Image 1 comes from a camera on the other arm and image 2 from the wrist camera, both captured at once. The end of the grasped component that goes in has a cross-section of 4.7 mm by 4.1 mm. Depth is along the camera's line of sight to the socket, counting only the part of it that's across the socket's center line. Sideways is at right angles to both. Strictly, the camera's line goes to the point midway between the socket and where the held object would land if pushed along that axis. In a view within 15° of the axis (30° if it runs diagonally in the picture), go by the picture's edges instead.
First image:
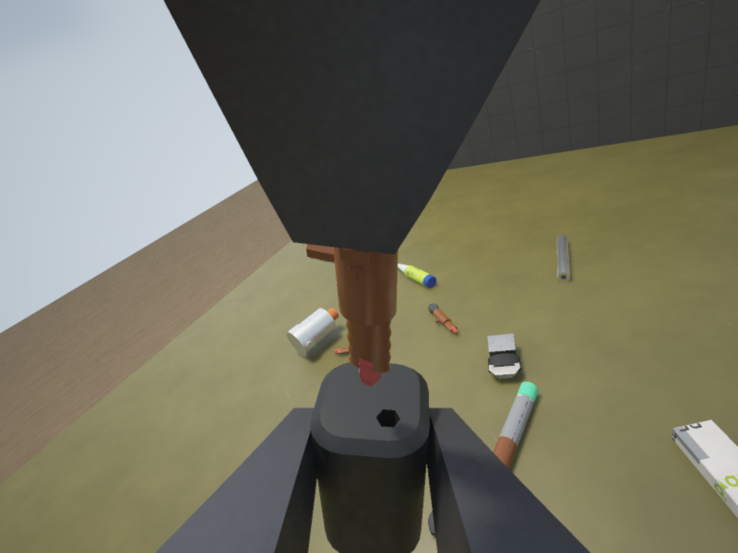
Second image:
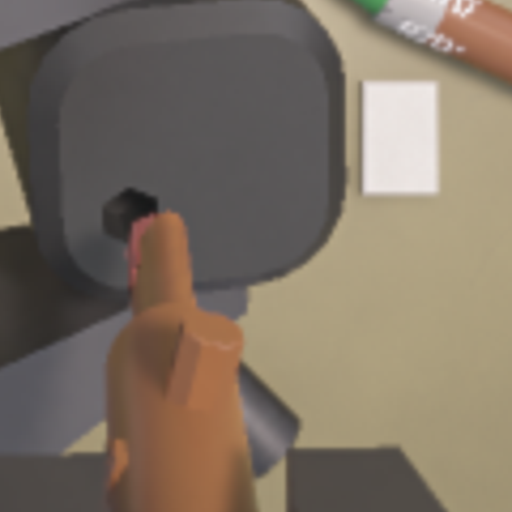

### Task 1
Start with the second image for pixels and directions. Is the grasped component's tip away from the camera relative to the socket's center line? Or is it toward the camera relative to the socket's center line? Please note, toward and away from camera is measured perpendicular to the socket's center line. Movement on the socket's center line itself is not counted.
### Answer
Toward
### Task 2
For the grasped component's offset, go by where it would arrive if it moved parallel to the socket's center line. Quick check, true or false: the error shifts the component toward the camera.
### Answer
True
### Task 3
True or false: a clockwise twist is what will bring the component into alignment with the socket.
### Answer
False
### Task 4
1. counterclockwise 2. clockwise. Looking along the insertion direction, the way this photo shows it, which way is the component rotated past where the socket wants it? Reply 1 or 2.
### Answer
2
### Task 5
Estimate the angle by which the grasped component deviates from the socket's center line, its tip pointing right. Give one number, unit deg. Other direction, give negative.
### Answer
8
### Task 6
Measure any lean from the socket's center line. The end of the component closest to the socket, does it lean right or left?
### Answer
It leans right.
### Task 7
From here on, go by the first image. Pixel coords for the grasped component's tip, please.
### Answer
x=370, y=381
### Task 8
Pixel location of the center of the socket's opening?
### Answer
x=388, y=418
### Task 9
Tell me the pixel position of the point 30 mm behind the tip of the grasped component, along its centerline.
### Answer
x=366, y=263
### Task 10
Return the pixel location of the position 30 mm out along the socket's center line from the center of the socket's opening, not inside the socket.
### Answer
x=388, y=301
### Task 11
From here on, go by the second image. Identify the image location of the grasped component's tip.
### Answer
x=154, y=228
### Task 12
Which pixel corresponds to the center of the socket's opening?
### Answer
x=130, y=216
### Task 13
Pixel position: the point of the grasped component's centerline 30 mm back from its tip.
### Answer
x=177, y=453
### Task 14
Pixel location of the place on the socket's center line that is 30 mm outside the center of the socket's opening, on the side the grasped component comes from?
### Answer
x=211, y=406
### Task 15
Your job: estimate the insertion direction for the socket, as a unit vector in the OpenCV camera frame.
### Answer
[-0.19, -0.24, 0.95]
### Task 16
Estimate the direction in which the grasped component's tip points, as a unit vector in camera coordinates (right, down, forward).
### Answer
[-0.04, -0.26, 0.96]
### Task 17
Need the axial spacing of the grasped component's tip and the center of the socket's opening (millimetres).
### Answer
10.2 mm
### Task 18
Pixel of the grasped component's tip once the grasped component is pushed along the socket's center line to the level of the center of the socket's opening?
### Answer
x=130, y=174
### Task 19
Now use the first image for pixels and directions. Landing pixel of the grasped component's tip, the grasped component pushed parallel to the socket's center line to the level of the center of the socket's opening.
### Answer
x=371, y=416
